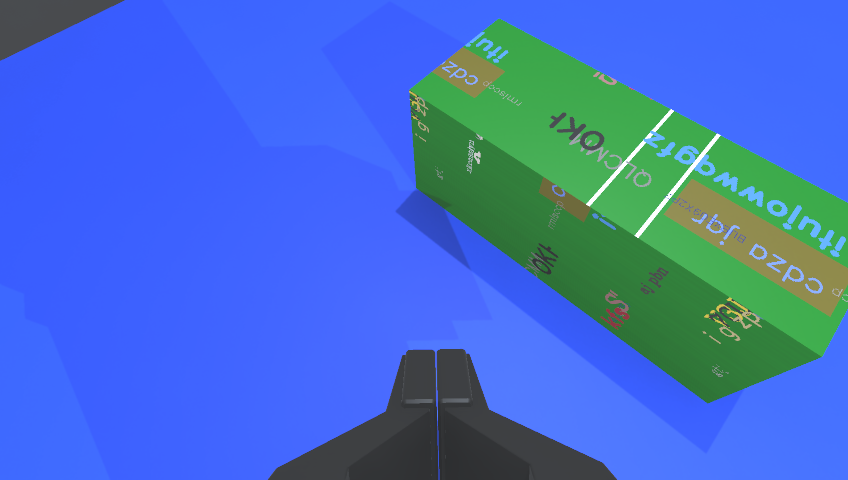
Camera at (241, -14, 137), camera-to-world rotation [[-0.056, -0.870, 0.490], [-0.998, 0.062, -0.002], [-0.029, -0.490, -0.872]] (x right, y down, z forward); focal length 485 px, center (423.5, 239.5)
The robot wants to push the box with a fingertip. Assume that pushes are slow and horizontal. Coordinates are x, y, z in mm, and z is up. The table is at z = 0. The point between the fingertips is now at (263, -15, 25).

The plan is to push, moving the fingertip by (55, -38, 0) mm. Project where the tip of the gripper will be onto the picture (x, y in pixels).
(559, 187)

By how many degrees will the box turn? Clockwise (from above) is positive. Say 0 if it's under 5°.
21

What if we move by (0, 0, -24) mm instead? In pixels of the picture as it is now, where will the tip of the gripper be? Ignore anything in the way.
(437, 416)

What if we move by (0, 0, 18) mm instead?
(436, 381)

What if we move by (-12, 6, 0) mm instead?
(413, 458)
